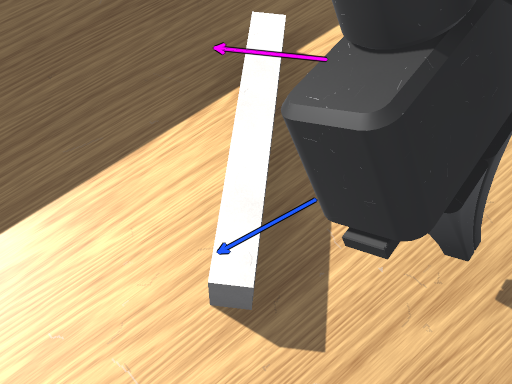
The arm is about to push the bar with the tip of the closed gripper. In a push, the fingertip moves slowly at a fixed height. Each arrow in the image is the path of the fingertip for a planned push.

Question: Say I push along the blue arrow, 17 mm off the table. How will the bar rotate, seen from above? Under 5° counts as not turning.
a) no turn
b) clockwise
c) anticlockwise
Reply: b
